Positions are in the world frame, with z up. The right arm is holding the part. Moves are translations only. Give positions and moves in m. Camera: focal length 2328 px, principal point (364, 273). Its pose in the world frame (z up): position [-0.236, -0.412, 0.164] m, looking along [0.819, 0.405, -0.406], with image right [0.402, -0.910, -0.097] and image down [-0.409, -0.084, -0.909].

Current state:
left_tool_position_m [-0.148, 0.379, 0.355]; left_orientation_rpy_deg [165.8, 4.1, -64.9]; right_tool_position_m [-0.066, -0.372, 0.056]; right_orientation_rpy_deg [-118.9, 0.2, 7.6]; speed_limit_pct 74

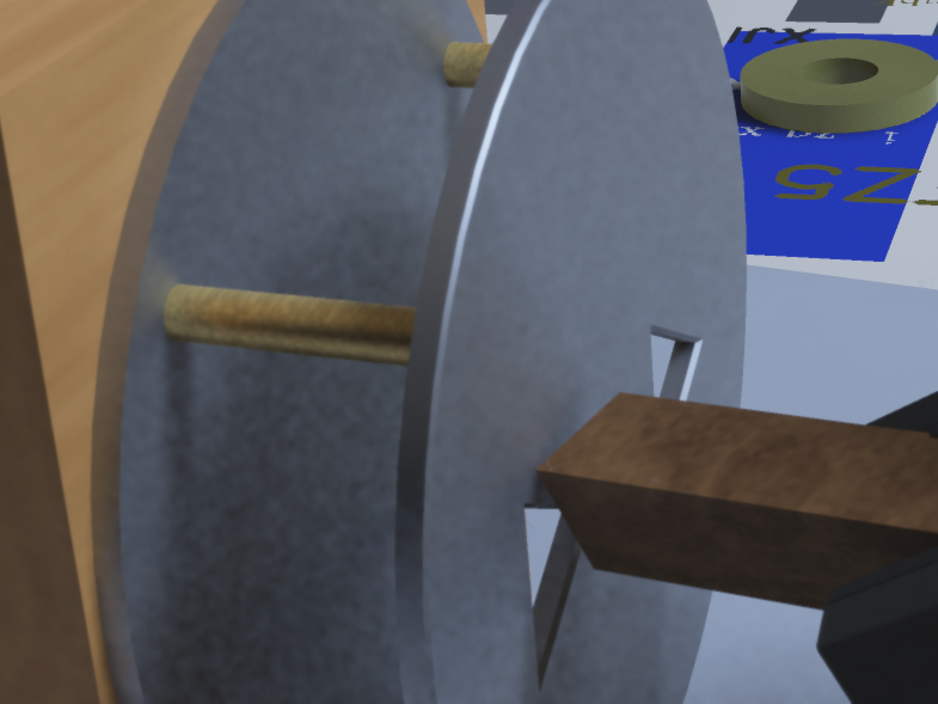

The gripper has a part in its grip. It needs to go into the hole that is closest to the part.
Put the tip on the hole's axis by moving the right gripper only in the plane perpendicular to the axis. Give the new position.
[-0.071, -0.372, 0.049]
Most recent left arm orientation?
[165.8, 4.1, -64.9]
